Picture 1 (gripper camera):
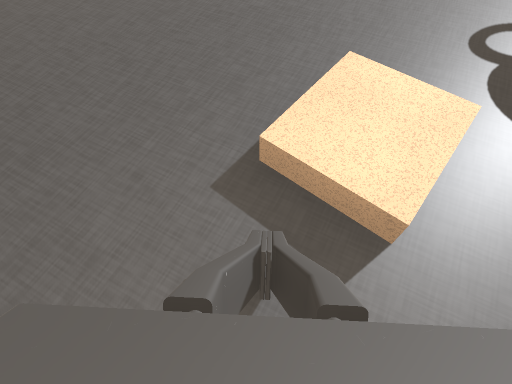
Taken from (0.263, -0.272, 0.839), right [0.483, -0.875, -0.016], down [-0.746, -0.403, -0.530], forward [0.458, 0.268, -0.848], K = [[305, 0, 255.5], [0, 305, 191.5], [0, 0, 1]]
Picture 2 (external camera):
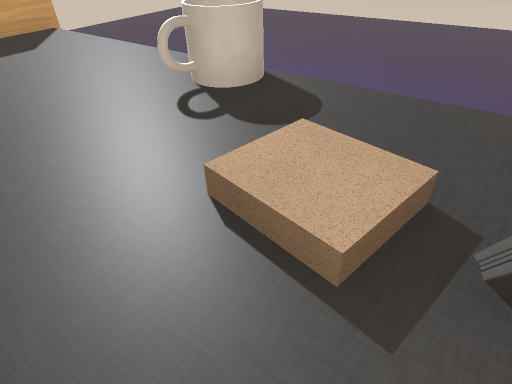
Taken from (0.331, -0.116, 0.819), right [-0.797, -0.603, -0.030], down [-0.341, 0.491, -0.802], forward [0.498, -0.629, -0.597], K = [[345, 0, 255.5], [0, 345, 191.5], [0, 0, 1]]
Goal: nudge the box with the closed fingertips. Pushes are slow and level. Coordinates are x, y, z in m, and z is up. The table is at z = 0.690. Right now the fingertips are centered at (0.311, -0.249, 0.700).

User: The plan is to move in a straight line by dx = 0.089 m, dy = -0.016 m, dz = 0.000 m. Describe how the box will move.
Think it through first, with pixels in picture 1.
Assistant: The push goes from (266, 251) to (359, 139).
In picture 1, it goes mostly up.
The center of mass is at (367, 133).
The push's line passes through the center of mass.
Pushing up, through the center of mass, slides it with almost no turn.
Answer: It slides along with almost no turn.
